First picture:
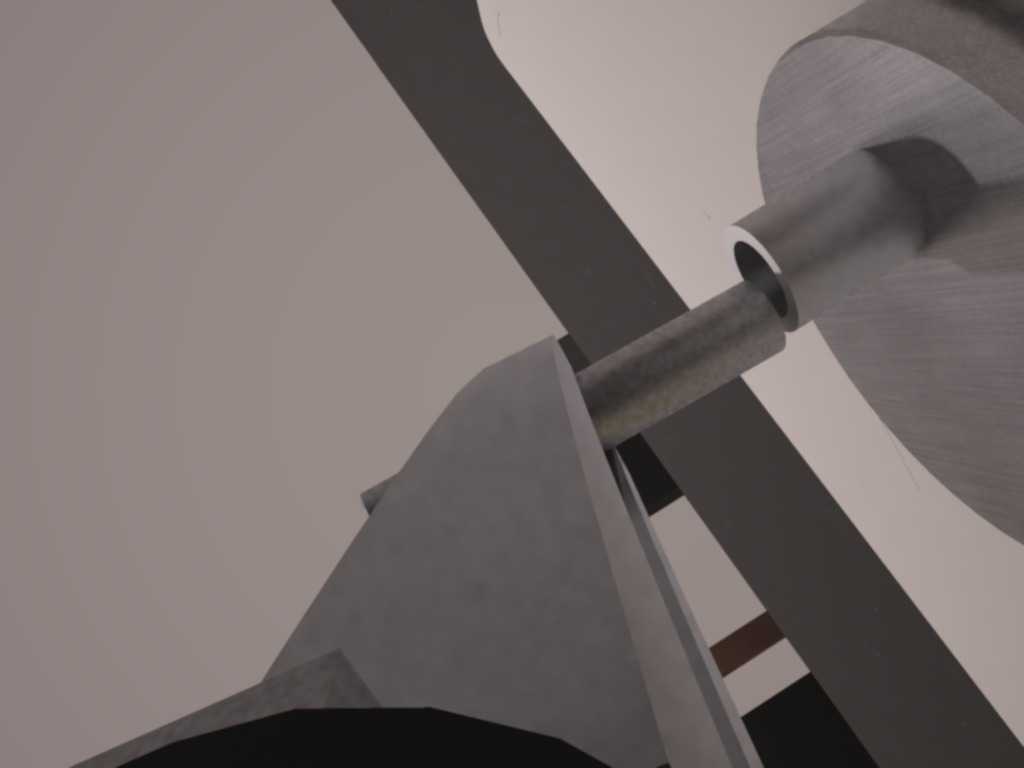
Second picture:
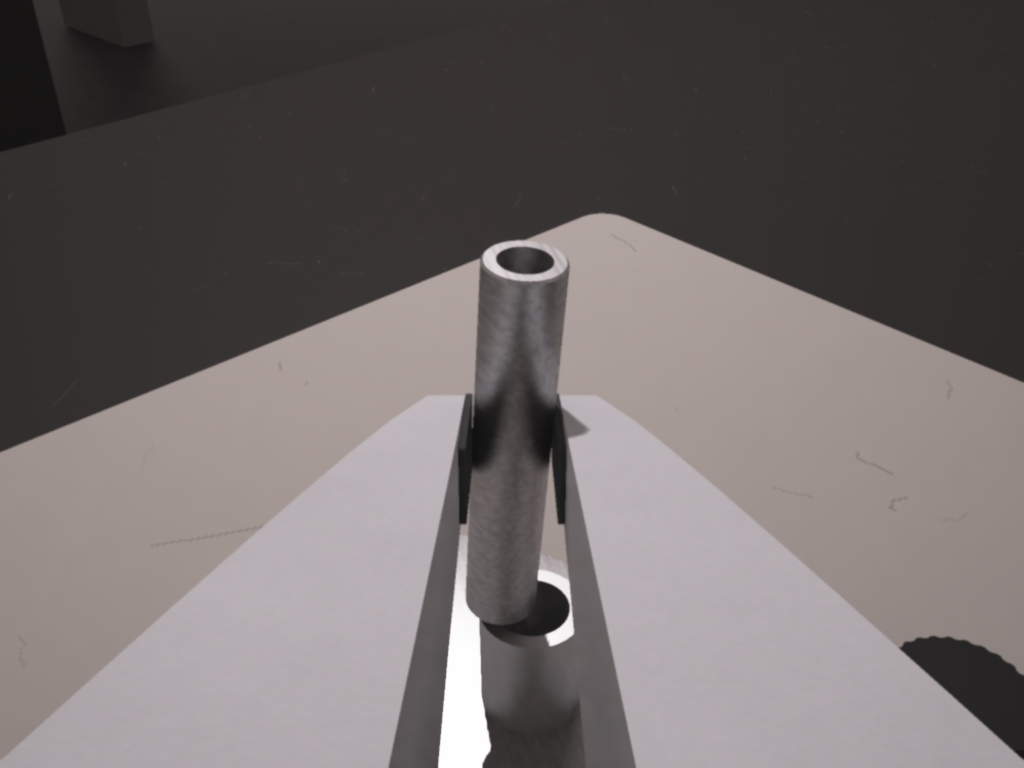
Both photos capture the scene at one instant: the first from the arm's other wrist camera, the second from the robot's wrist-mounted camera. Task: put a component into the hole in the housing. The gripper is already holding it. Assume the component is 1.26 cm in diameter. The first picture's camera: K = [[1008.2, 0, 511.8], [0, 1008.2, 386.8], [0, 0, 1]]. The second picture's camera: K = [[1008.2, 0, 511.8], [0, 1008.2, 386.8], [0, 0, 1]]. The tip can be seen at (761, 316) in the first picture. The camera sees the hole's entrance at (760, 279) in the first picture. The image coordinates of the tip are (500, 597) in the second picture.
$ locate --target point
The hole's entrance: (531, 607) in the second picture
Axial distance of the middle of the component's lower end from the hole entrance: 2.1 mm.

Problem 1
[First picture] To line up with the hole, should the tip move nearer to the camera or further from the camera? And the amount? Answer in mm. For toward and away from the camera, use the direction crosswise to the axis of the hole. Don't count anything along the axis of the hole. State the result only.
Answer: nearer, 2.6 mm
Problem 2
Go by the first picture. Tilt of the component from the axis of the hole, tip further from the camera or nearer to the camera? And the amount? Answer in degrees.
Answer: further, 2.8 deg
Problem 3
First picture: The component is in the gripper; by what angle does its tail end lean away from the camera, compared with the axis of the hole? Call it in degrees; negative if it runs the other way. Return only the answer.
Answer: -2.8
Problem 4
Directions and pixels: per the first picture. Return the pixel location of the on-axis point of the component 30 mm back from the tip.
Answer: (597, 408)
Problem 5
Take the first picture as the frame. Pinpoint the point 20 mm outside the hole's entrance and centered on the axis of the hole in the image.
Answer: (651, 346)
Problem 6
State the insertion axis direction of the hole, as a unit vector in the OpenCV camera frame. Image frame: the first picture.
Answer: [0.85, -0.52, 0.07]
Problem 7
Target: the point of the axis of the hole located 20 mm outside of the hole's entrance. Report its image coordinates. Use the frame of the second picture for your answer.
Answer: (533, 523)
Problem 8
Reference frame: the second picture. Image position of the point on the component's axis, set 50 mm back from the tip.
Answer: (517, 367)
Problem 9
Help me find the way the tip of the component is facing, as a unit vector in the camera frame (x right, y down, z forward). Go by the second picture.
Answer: [-0.06, 0.81, 0.58]
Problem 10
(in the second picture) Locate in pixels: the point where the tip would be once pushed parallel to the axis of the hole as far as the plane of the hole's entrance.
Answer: (500, 605)
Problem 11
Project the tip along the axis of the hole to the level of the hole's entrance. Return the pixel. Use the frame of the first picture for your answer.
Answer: (772, 309)
